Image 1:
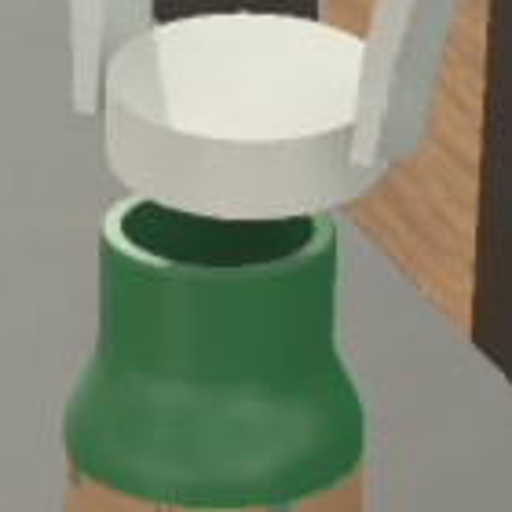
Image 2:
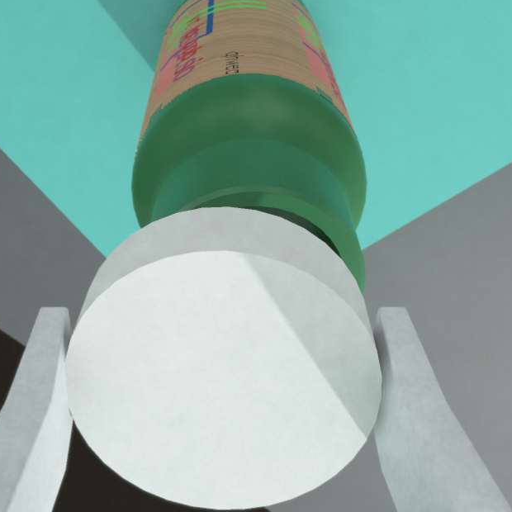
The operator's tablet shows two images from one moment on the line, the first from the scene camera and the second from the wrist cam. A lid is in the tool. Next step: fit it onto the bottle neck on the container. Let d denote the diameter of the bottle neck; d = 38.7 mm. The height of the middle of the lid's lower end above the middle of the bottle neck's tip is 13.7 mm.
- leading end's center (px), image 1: [247, 154]
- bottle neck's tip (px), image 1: [218, 226]
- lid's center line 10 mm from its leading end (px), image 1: [248, 97]
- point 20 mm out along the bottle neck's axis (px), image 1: [220, 110]
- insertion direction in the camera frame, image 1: [-0.03, 0.87, 0.50]
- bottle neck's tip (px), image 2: [253, 285]
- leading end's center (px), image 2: [224, 334]
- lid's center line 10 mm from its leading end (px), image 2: [222, 373]
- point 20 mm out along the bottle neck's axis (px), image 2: [257, 362]
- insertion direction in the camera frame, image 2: [0.03, -0.48, 0.88]
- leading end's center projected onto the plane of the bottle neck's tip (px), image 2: [224, 284]
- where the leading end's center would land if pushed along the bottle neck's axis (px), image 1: [245, 233]
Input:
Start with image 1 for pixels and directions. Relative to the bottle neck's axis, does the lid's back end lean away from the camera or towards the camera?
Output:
towards
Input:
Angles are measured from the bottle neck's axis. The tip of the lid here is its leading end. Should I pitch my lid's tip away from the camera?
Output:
No.
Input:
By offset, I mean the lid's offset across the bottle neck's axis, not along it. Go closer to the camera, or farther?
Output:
Farther.
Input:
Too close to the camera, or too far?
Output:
Too close.
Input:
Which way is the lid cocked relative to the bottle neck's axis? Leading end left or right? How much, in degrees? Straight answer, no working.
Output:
0 degrees
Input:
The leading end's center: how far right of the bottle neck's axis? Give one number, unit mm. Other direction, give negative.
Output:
4.5
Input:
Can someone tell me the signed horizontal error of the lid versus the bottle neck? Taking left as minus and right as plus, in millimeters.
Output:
+4.5 mm
